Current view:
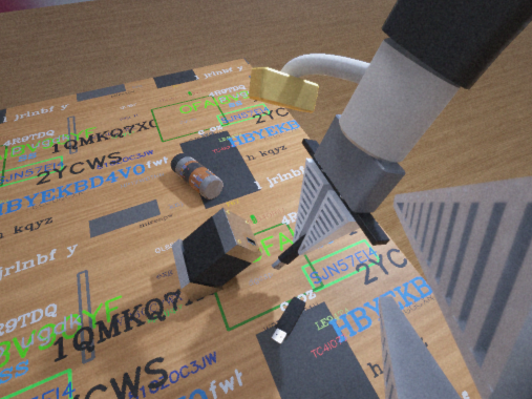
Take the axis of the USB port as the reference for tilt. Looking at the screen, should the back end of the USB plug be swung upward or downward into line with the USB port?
downward
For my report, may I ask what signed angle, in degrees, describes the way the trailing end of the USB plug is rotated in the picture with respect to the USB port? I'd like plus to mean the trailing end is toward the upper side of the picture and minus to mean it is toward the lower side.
+3.8°
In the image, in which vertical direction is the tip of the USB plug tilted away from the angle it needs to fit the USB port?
Down
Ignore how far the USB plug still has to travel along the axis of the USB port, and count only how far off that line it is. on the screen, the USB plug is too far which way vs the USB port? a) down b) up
a
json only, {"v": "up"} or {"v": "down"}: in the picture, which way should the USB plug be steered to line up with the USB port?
{"v": "up"}
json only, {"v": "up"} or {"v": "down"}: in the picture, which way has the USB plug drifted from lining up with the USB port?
{"v": "down"}
